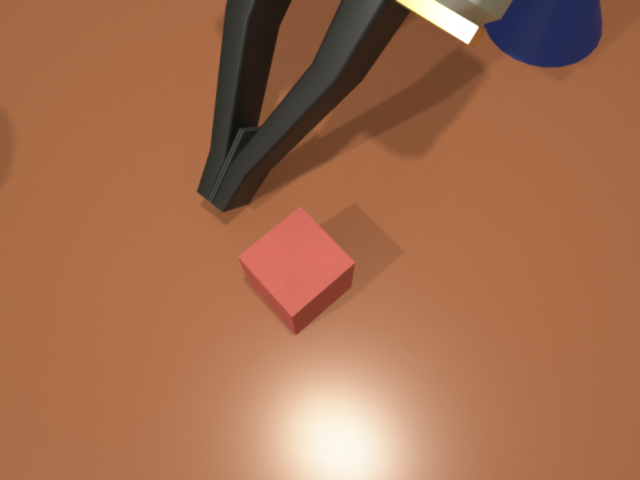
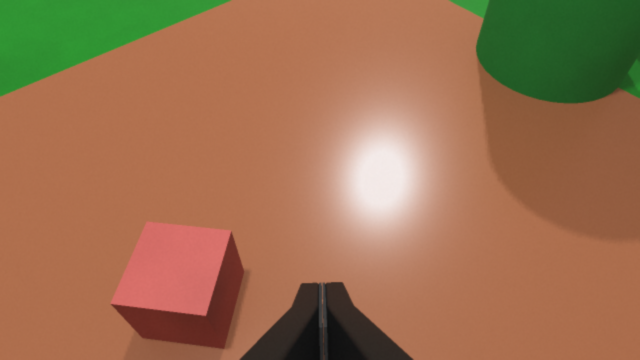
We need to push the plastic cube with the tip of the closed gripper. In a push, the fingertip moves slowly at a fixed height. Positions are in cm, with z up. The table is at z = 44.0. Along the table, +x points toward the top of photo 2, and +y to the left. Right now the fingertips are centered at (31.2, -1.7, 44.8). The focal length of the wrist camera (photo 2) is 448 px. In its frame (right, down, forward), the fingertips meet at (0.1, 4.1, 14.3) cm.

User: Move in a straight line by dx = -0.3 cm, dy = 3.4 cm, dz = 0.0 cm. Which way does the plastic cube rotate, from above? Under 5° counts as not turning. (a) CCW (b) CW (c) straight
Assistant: b

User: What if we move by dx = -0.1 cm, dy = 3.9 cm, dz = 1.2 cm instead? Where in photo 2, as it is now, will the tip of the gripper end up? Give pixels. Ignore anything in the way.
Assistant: (191, 298)

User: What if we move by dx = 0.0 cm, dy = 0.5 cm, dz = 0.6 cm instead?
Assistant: (305, 302)
